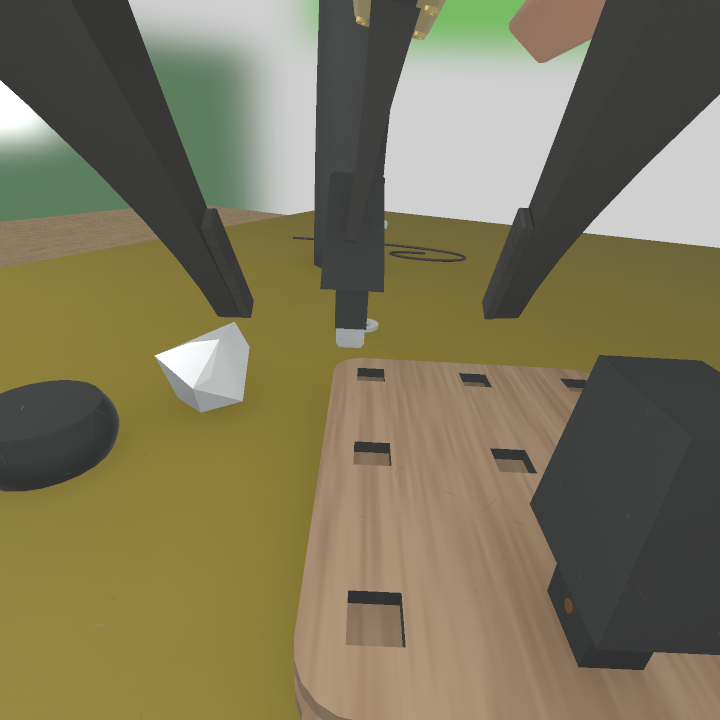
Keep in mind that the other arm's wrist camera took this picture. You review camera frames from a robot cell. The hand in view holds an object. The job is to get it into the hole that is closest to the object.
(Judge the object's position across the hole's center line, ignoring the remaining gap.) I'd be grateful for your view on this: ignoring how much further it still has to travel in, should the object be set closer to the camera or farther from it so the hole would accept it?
closer

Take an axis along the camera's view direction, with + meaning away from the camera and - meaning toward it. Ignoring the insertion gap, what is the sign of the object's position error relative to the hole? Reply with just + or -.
+

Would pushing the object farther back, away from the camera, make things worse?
Yes

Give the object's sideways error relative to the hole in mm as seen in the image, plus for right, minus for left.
-11 mm

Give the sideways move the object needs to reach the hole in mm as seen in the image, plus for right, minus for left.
+11 mm
